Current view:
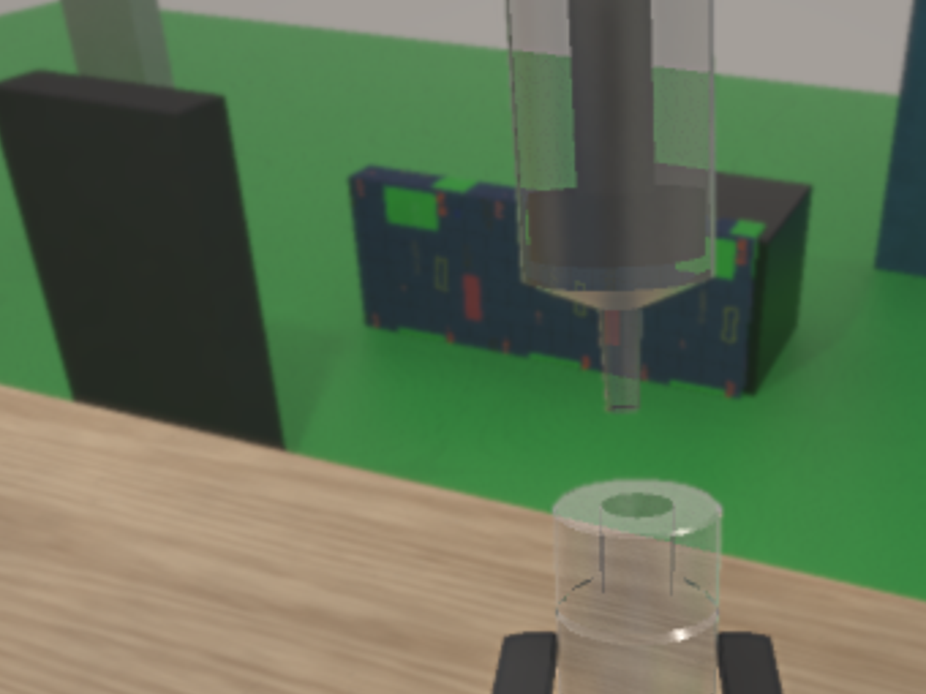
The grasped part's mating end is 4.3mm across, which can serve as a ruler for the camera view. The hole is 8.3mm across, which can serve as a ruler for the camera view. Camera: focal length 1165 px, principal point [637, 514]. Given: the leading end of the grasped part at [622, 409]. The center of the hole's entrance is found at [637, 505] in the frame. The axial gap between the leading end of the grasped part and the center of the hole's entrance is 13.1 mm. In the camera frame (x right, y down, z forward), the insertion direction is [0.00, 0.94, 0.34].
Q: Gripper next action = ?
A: Move the grasped part 2 mm right and 8 mm away from the camera. Then slide it straight in.
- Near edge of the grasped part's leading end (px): [622, 413]
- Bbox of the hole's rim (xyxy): [600, 493, 673, 517]
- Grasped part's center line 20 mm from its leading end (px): [616, 207]
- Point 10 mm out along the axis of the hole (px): [637, 418]
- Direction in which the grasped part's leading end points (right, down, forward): [0.03, 0.94, 0.34]
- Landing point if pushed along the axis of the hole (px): [623, 529]
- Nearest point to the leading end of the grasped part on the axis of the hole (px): [637, 390]
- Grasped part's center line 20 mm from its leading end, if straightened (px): [622, 207]
